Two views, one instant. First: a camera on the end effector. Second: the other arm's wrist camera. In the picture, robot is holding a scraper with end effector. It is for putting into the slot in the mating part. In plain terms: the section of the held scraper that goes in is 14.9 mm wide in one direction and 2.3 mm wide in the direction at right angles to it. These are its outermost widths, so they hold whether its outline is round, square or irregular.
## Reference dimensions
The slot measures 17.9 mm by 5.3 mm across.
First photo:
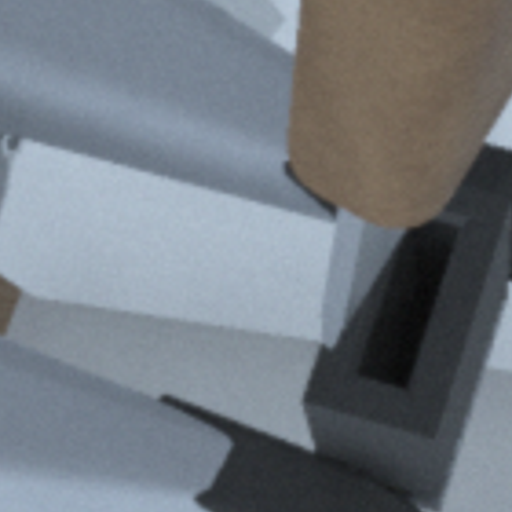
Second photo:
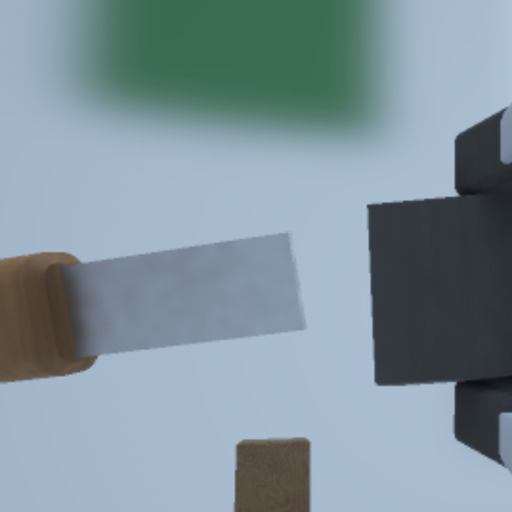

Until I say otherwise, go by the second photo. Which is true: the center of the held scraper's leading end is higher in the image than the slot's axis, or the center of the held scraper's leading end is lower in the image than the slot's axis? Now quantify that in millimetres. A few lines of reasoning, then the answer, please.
Leading end at (297, 281), slot at (382, 299)
Gap along the axis ≈ 12.4 mm
Pushed straight in, it lands at (377, 274)
Its miss has a component of 25.4 px toward the top of the picture
Scale that way ≈ 6.59 px/mm
Offset = 25.4 / 6.59 = 3.9 mm
Answer: 3.9 mm higher
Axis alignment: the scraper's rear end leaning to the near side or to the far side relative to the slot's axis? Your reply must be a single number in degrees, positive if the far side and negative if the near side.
7
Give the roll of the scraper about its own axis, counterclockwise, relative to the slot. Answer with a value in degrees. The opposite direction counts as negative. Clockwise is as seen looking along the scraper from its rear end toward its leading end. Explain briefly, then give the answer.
Across its leading end, its midline runs from (290, 232) to (305, 329)
Matched to the slot, that would run from (294, 233) to (300, 329)
So it's rolled about 12° clockwise
Answer: -12
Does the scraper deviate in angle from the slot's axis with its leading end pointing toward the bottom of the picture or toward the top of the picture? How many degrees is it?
3 degrees up
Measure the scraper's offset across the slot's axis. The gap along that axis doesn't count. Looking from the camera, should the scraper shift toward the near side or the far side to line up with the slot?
Far side
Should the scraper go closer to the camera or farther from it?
Farther
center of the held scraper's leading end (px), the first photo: (367, 279)
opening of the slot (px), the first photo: (409, 296)
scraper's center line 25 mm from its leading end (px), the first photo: (389, 181)
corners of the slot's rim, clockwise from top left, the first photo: (411, 209), (460, 223), (406, 387), (355, 372)
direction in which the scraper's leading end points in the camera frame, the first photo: [-0.14, 0.42, 0.90]
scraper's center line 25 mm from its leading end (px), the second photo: (152, 300)
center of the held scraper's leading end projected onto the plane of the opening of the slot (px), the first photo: (373, 321)
